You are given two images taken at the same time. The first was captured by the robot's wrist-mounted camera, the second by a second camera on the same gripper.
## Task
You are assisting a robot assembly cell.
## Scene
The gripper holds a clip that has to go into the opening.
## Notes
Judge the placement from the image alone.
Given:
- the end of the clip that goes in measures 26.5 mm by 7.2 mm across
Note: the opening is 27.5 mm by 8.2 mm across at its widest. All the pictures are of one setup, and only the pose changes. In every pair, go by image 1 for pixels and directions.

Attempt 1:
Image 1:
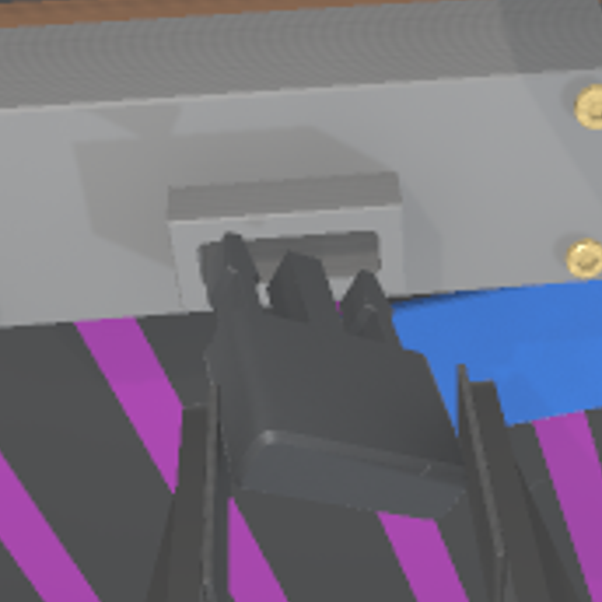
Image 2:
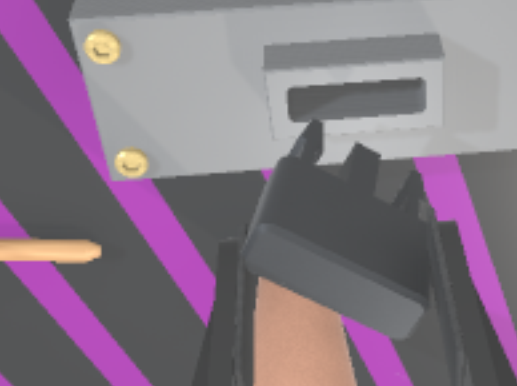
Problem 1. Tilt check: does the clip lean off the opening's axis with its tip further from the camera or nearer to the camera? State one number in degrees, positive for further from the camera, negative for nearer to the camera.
-6
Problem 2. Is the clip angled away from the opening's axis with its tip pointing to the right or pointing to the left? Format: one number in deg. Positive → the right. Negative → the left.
-10
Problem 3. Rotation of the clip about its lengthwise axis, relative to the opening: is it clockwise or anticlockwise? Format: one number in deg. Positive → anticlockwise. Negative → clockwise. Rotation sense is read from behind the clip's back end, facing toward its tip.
-31
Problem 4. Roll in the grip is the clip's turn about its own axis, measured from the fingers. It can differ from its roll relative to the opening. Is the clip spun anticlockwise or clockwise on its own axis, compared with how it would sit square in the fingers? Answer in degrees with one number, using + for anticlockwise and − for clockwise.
-31
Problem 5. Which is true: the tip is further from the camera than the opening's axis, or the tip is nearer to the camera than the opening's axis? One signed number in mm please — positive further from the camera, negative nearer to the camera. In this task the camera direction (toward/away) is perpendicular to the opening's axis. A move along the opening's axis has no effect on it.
-5.9

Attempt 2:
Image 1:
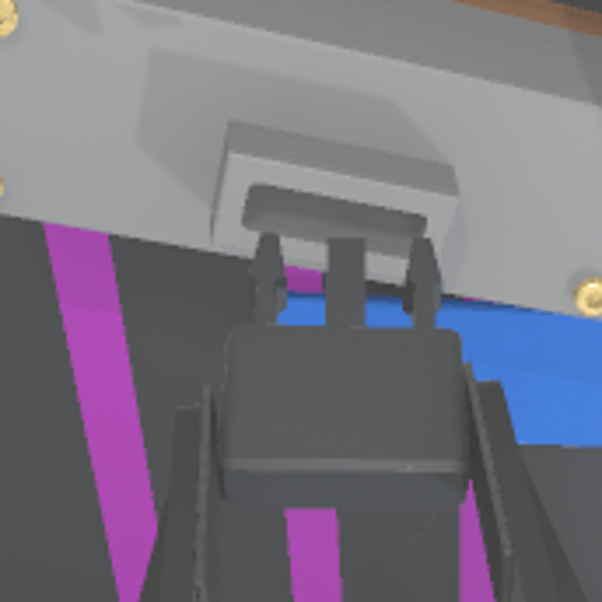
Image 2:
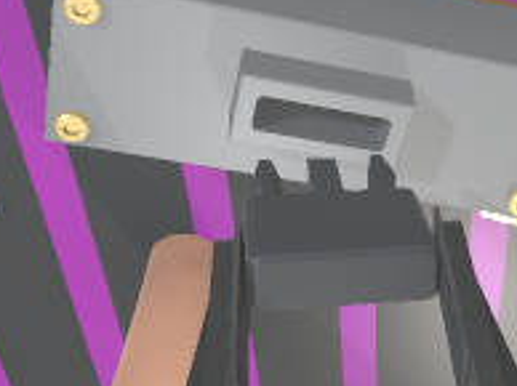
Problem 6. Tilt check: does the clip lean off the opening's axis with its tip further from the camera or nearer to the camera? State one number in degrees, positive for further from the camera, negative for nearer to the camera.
-11
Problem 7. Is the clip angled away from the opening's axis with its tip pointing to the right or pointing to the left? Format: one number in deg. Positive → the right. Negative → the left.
4
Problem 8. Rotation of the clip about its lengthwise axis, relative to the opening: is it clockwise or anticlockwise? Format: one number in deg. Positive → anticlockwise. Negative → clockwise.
13
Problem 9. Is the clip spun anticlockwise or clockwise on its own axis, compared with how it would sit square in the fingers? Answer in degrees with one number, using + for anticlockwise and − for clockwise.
-4
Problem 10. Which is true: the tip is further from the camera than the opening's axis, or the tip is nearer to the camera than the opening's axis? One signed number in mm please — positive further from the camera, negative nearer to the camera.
-2.7
